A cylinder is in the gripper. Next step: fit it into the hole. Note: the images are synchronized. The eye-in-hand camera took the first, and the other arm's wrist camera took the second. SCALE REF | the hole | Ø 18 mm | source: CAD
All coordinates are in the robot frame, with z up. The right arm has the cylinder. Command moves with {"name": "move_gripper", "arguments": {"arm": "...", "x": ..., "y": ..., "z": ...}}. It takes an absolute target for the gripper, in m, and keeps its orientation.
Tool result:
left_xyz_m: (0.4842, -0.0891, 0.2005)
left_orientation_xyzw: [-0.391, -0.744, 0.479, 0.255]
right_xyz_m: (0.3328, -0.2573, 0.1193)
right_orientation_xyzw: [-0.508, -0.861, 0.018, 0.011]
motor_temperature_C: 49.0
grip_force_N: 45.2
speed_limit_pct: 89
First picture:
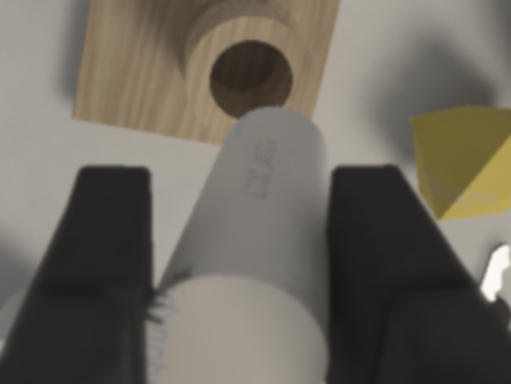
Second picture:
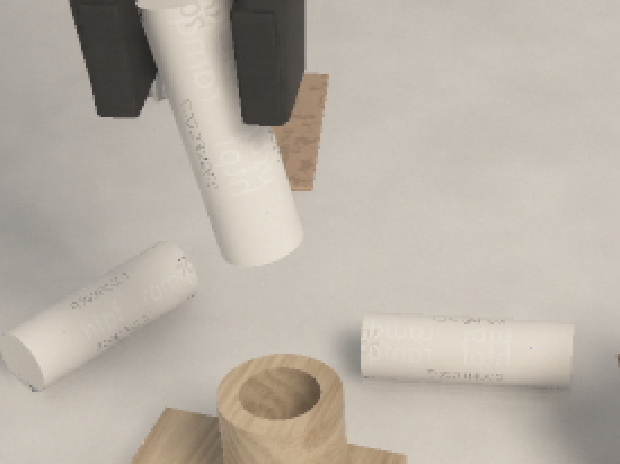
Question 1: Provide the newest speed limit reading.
89%
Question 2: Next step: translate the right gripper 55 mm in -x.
{"name": "move_gripper", "arguments": {"arm": "right", "x": 0.2778, "y": -0.2573, "z": 0.1193}}
